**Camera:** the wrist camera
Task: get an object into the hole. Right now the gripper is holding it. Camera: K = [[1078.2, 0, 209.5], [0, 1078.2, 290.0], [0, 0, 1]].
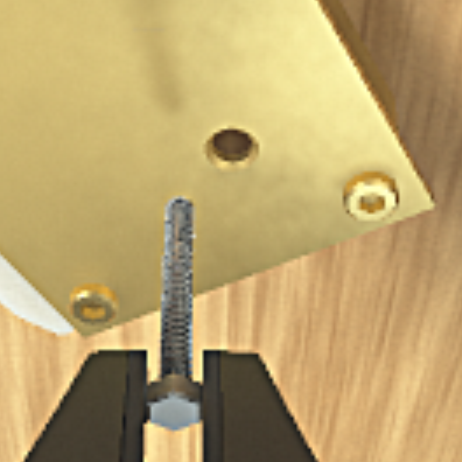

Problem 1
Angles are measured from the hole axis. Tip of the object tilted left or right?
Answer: Left
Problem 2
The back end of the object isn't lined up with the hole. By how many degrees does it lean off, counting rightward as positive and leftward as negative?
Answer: +2°
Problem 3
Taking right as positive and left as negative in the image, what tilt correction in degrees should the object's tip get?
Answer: 2°
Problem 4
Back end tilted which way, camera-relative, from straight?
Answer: Toward the camera.
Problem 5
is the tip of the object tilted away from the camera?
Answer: yes
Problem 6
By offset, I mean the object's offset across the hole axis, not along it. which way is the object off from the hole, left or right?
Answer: left
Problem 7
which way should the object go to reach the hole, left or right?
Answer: right
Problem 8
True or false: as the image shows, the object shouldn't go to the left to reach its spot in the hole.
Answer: True
